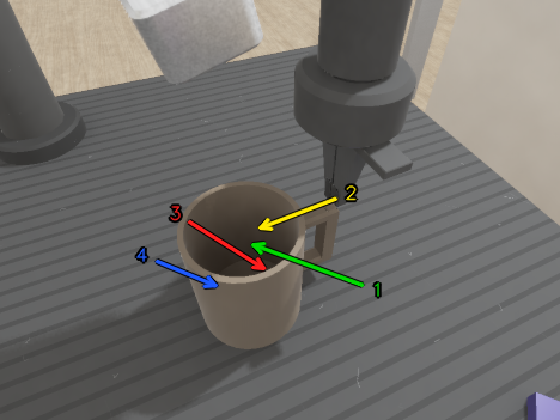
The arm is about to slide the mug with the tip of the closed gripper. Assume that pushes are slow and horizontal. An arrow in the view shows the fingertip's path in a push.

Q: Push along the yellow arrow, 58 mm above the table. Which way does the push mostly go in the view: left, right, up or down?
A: left

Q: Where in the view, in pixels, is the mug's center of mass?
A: [256, 268]

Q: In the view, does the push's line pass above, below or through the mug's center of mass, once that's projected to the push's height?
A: Above it

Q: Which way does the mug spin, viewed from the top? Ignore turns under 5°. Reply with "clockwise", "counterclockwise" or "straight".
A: counterclockwise
